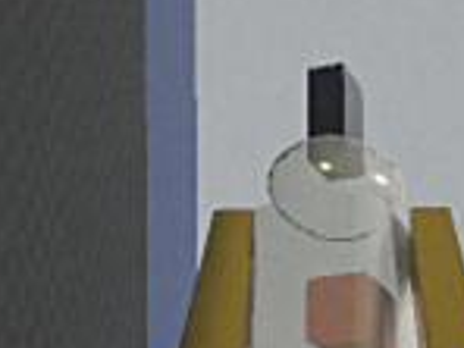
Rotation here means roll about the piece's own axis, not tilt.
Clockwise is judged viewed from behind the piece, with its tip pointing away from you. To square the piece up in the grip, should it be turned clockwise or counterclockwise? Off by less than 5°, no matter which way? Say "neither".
clockwise
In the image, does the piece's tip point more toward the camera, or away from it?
away
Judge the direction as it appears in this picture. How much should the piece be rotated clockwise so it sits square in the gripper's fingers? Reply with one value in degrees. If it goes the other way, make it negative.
19
